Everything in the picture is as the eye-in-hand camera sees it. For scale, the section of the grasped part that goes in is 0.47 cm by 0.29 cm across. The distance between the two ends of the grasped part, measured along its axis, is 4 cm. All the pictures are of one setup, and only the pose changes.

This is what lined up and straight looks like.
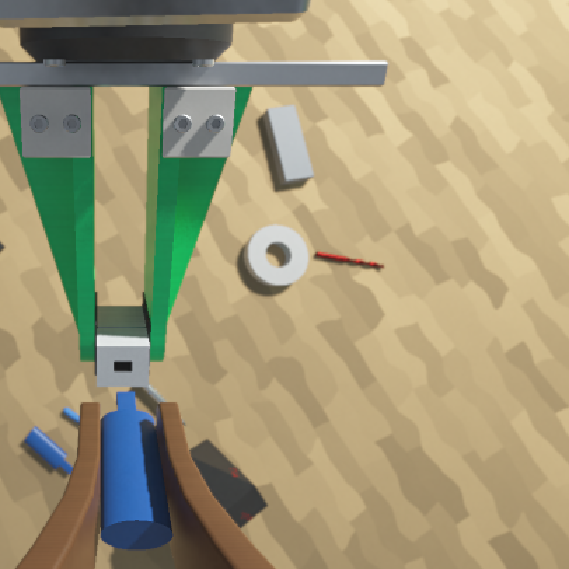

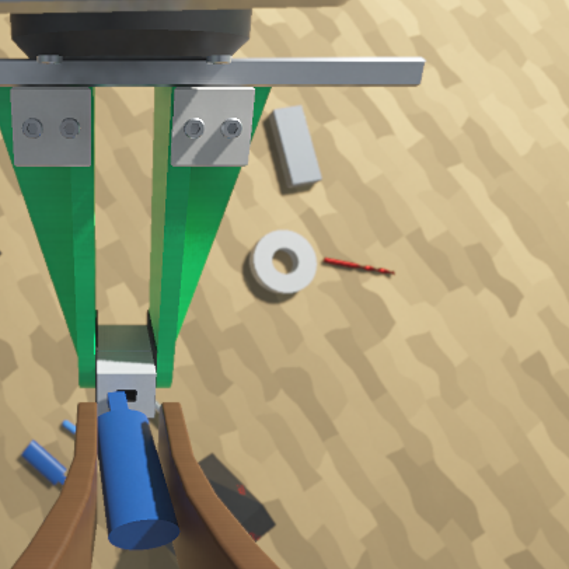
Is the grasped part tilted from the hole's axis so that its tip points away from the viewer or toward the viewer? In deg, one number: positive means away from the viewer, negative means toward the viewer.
0

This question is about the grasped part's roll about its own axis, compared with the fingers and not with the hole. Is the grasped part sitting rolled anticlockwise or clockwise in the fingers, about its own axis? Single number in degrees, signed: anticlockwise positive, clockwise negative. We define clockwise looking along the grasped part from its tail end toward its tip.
0

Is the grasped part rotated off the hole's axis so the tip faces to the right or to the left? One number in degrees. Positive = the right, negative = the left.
-6

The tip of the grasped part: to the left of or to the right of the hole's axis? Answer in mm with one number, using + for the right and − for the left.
-2.8
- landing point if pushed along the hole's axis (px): (115,395)

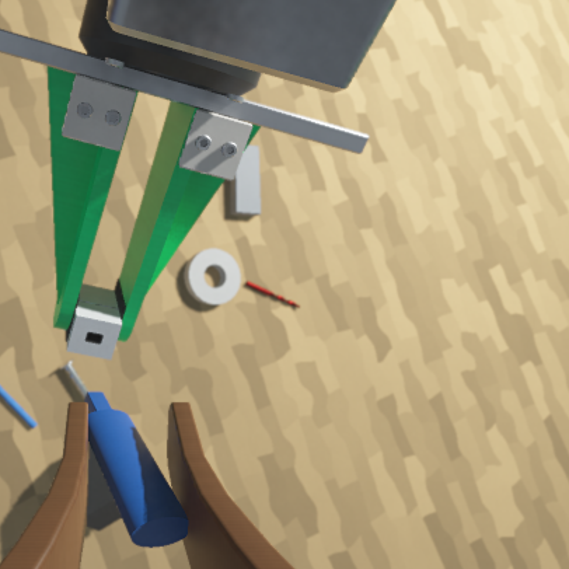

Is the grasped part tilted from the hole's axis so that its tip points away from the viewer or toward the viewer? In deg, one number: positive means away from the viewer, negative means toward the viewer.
-3

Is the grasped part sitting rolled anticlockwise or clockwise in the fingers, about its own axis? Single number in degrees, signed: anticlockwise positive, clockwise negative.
-17

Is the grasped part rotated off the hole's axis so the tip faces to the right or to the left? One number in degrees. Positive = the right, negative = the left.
-15

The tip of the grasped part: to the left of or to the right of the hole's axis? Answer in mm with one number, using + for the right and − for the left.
-1.9
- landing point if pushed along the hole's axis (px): (88,333)

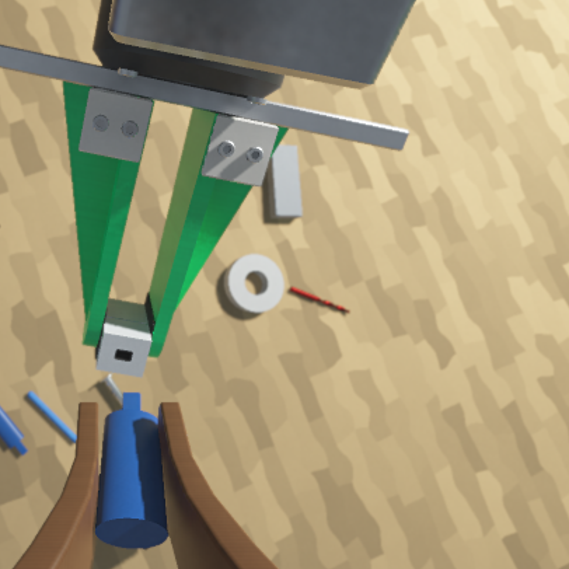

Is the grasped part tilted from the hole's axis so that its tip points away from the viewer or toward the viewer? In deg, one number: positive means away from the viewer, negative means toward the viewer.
1

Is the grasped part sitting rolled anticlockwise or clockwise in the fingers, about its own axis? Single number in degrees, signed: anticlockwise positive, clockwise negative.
0

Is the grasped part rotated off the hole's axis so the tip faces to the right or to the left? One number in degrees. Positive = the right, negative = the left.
4

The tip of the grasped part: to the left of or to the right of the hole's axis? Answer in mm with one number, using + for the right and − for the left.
1.2
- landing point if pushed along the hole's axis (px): (126,346)

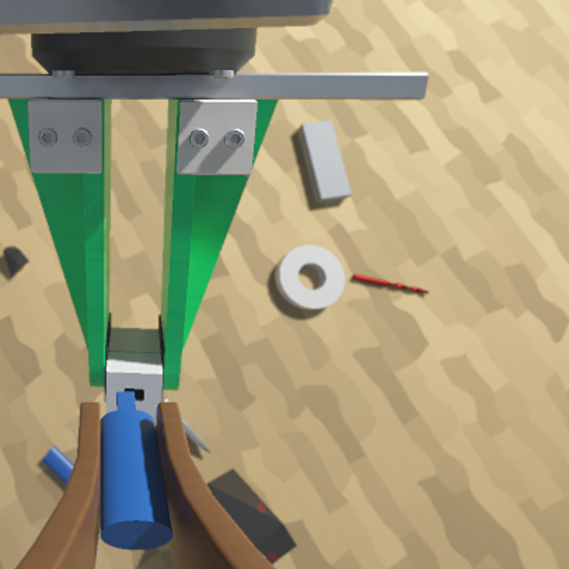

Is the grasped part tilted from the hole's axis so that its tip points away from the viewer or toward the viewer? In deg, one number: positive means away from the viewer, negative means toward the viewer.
-2

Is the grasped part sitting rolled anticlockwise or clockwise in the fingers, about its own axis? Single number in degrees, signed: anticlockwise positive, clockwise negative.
0

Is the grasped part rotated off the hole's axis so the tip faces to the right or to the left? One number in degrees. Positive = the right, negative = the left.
-4

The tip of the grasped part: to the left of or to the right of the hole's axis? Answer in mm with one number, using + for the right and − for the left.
-2.3
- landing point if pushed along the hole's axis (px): (125,385)

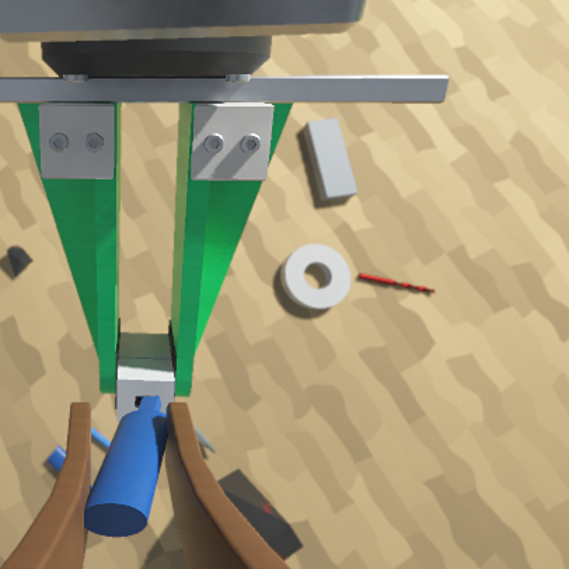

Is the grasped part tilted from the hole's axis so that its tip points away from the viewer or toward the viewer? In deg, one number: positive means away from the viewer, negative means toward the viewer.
4

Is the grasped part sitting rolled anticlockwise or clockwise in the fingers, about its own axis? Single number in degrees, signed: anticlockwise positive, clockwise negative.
17

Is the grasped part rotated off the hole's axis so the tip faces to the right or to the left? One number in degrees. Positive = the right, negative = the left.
12

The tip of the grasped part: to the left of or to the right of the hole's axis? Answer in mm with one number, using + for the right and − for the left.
1.8
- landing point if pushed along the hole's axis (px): (151,394)

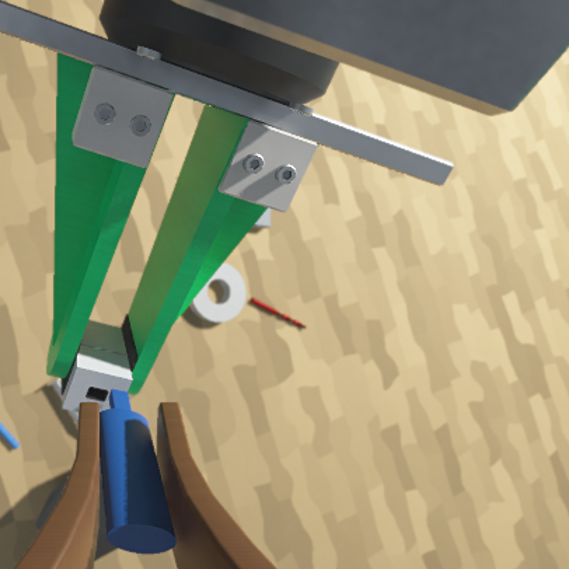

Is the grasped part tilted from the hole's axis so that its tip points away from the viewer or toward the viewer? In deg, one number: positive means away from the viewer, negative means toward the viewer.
0

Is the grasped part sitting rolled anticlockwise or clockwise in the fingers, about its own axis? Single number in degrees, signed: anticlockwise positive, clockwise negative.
-16

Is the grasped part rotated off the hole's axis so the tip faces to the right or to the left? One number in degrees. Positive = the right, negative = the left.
0

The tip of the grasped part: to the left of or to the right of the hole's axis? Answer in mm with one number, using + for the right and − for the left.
5.5
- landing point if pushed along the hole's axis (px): (117,391)
